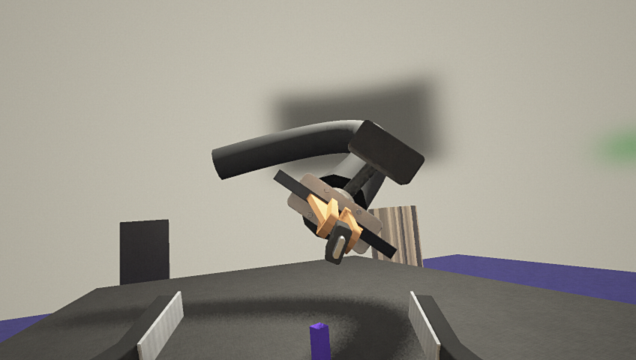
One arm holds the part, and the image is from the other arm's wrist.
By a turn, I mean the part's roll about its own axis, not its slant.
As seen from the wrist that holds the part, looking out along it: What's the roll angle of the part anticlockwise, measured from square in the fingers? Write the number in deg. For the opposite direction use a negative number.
-12.4

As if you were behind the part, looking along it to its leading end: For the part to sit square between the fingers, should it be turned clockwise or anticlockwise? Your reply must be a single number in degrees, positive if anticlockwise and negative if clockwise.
+12.4

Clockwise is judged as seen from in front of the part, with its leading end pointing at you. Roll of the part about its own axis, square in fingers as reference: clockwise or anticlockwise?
Anticlockwise

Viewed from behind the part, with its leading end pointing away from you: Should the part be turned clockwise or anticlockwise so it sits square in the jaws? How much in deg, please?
Anticlockwise, 12.4 degrees
